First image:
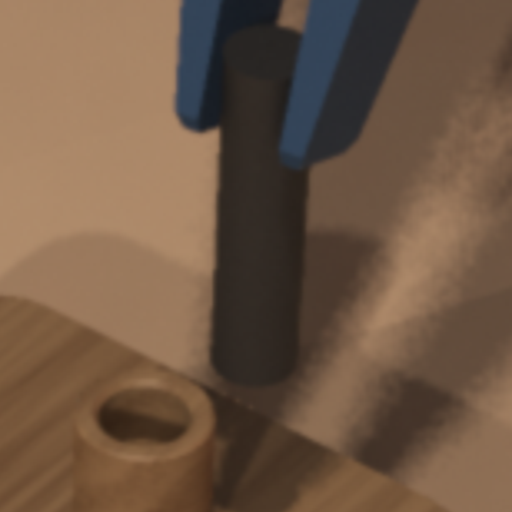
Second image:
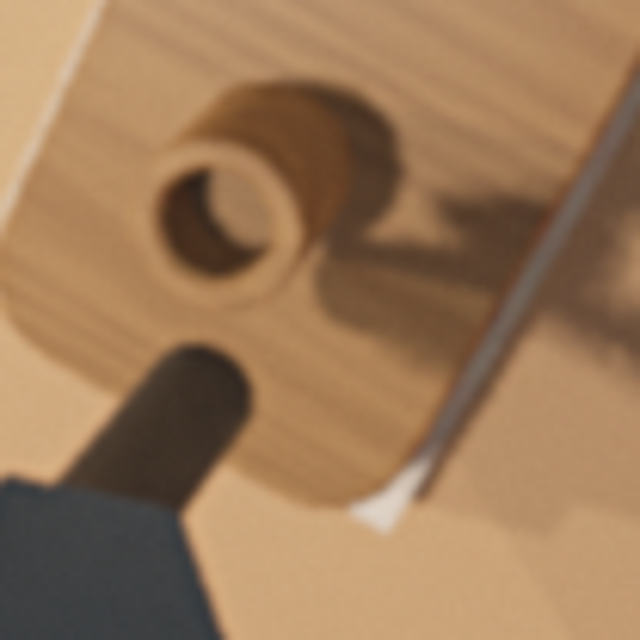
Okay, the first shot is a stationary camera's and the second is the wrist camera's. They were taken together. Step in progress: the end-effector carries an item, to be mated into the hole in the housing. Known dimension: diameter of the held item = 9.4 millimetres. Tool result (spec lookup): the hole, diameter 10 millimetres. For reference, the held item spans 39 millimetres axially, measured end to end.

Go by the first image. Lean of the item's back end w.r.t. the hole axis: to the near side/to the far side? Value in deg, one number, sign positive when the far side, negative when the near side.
-1
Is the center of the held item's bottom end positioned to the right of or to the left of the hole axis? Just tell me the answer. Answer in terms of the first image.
right
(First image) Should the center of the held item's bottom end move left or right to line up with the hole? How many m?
left, 0.011 m
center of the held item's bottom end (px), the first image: (253, 358)
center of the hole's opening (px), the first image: (144, 412)
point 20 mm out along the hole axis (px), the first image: (148, 264)
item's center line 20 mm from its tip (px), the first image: (261, 208)
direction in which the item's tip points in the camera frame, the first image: [-0.02, 0.72, 0.69]
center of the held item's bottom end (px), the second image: (201, 393)
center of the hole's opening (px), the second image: (214, 226)
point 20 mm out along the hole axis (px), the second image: (132, 321)
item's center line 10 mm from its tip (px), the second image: (159, 448)
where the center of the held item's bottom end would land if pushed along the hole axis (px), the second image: (232, 352)
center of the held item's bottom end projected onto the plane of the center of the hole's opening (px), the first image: (250, 418)
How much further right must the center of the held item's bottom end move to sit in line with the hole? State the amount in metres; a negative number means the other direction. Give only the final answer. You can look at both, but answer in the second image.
-0.002
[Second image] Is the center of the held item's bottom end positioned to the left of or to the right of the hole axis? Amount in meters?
right, 0.002 m
